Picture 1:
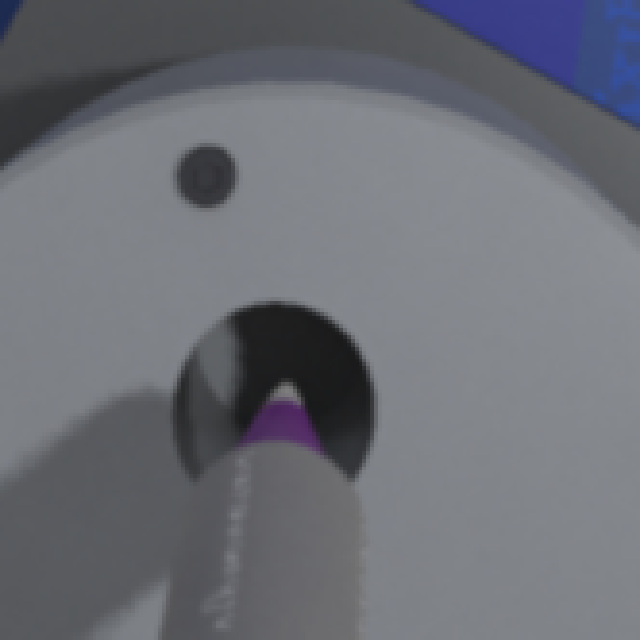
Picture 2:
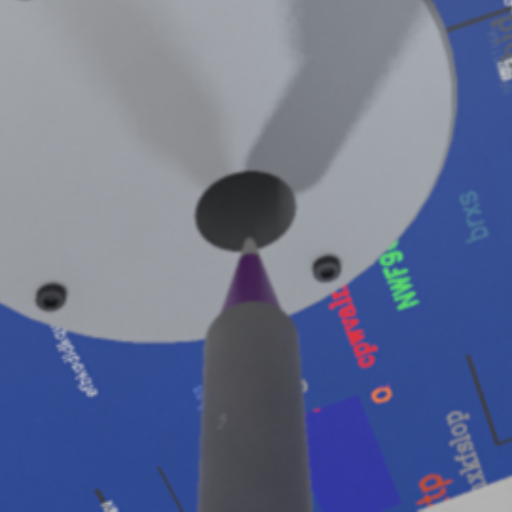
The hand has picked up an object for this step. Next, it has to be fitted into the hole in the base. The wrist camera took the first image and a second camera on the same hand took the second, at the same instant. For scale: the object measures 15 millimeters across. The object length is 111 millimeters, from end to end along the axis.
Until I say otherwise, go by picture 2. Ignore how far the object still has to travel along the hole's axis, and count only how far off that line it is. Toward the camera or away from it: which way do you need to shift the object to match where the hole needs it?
Toward

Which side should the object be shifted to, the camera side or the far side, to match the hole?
The camera side, 2.8 mm.

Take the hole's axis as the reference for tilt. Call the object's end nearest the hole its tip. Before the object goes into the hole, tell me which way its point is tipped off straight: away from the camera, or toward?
Away

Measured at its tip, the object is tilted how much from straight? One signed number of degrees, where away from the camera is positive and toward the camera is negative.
+11°

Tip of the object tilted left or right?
Right

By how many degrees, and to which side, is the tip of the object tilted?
3° to the right
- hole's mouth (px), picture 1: (274, 412)
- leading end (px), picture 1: (285, 391)
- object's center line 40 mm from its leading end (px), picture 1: (265, 611)
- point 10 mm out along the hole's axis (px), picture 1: (271, 436)
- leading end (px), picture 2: (249, 241)
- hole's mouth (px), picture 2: (246, 212)
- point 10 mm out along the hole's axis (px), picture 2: (250, 250)
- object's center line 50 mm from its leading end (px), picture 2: (253, 441)
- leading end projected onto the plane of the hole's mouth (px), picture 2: (247, 223)
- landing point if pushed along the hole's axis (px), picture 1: (286, 381)
